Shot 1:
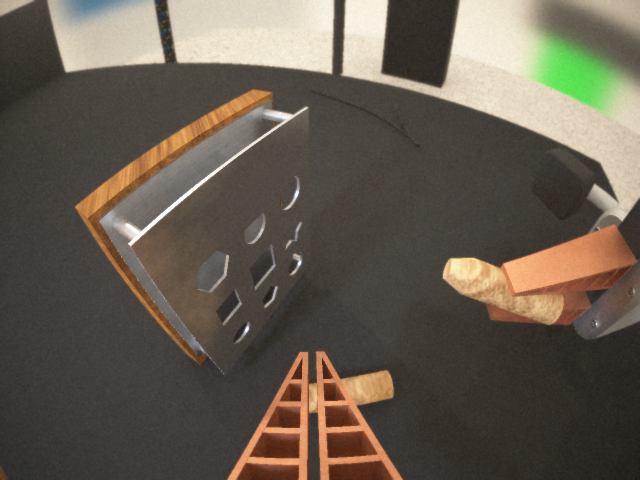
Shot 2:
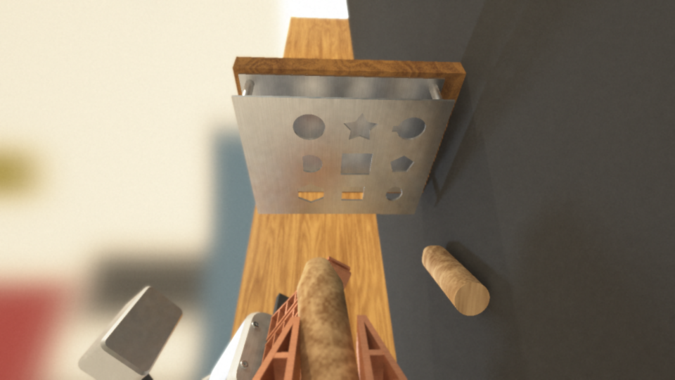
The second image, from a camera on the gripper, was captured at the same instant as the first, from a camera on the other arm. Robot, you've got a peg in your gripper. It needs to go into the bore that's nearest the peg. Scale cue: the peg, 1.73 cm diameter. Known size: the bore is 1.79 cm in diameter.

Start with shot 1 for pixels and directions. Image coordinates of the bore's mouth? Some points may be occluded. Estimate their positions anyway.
(290, 193)
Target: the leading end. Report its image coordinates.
(447, 268)
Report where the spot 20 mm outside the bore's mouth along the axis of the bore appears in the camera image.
(325, 206)
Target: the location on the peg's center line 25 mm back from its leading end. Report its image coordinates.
(494, 286)
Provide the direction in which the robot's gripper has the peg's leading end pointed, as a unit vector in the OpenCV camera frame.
[-0.93, -0.33, 0.15]
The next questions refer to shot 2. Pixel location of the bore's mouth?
(309, 127)
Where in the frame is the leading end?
(317, 264)
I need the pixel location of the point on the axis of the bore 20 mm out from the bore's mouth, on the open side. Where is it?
(308, 152)
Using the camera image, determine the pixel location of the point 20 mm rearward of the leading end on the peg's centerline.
(322, 311)
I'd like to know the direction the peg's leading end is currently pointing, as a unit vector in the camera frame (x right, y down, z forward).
[-0.14, -0.64, 0.76]
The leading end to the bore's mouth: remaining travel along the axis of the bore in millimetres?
83 mm
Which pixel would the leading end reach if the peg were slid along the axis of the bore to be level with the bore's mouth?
(319, 130)
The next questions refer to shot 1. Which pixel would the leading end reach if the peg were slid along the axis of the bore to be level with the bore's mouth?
(288, 204)
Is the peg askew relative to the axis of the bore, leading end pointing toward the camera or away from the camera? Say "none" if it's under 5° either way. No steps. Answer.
Toward
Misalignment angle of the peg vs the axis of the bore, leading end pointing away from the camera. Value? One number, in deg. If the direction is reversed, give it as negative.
-11
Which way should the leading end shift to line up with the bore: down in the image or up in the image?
Up
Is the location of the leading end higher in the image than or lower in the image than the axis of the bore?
Lower
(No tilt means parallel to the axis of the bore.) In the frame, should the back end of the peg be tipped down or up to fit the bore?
down
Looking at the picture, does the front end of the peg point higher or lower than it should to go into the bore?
lower
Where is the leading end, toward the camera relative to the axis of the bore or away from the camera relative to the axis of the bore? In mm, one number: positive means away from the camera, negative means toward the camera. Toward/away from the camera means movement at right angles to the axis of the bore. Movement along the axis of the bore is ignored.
2
